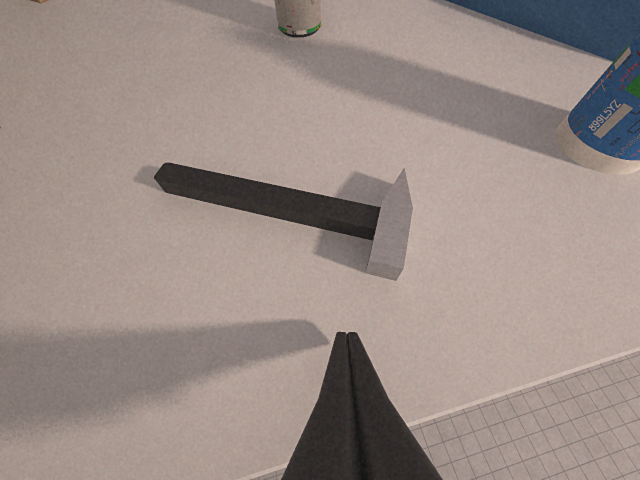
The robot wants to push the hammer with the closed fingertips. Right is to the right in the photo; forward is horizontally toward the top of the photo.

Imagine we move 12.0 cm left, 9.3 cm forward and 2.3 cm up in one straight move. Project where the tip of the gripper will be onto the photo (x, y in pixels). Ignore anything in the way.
(154, 183)

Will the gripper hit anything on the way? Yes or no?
No
